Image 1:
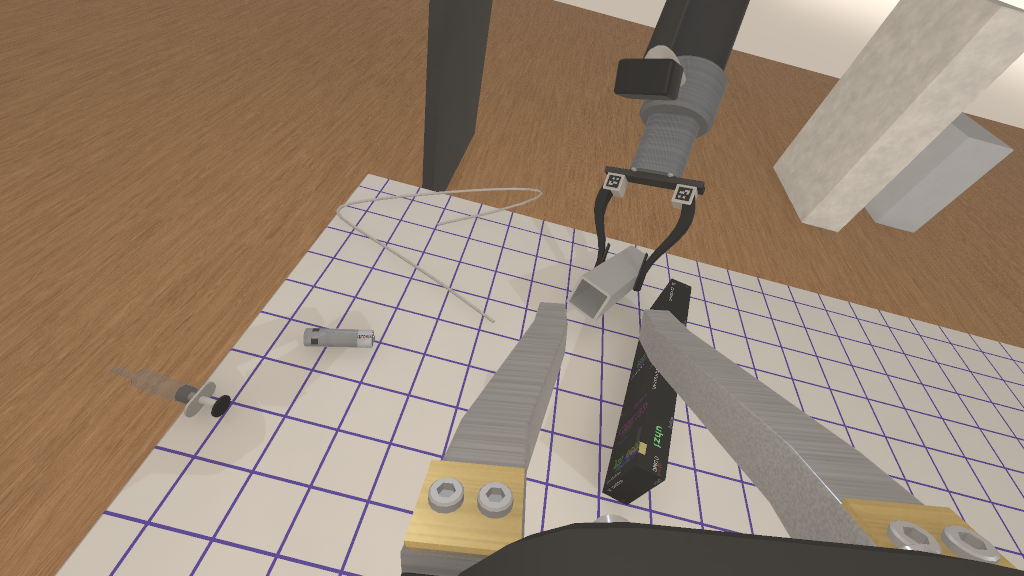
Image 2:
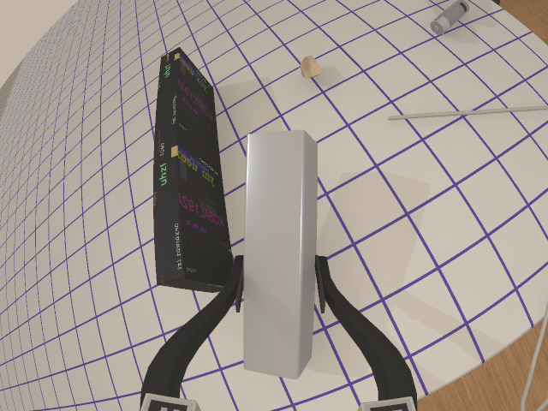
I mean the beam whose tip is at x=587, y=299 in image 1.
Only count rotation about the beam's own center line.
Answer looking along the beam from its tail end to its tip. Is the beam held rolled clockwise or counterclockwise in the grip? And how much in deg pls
19° counterclockwise
